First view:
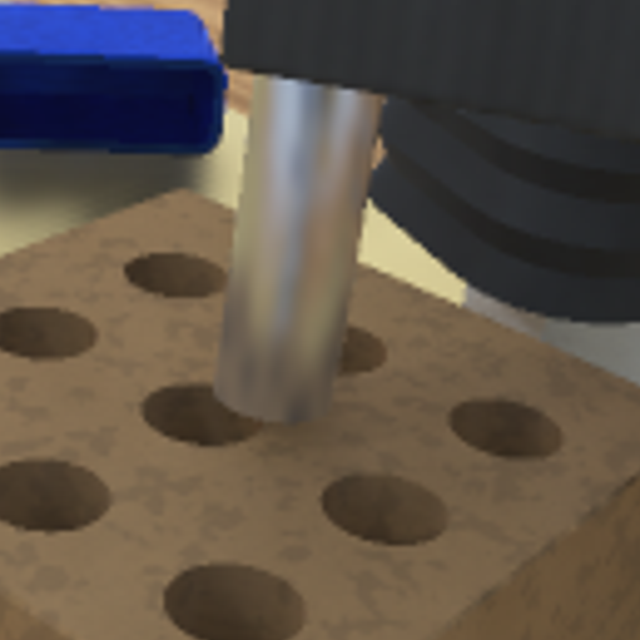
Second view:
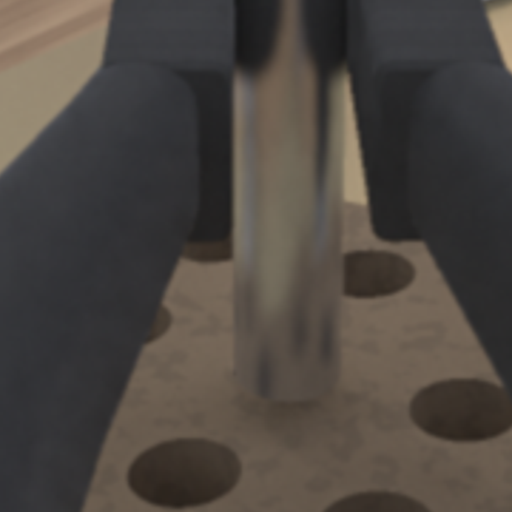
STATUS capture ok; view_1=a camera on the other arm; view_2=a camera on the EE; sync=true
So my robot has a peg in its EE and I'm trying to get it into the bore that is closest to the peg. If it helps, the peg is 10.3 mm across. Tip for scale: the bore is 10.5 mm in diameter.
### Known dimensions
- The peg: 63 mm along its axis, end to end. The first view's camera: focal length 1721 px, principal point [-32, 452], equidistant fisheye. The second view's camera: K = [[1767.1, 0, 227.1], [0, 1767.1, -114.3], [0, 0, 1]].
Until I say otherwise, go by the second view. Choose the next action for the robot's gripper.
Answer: Swing the peg's top 4 degrees to the left, pivoting on its leading end. Shift the peg 5.8 mm further from the camera. Then slide it straight in.
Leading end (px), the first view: [272, 394]
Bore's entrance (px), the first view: [202, 413]
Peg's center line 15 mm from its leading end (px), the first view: [298, 229]
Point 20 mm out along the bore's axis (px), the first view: [226, 198]
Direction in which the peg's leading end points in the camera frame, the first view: [-0.06, 0.88, 0.47]
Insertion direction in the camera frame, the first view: [-0.03, 0.85, 0.53]
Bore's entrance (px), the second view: [284, 363]
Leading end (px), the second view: [287, 370]
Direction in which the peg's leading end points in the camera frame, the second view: [0.00, 0.95, 0.31]
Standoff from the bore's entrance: 2.9 mm
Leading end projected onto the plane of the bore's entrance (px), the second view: [289, 396]
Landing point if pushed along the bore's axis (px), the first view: [268, 424]
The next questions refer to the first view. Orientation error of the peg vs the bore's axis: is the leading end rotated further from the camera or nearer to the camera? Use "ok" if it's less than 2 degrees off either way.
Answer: Nearer
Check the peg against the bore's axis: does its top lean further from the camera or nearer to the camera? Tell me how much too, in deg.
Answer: Further, 4 degrees
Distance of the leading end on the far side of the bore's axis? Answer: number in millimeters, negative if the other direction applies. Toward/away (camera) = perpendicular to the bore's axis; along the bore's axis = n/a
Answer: -0.2
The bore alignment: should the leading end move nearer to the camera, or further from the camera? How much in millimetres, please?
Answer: Further, 0.2 mm
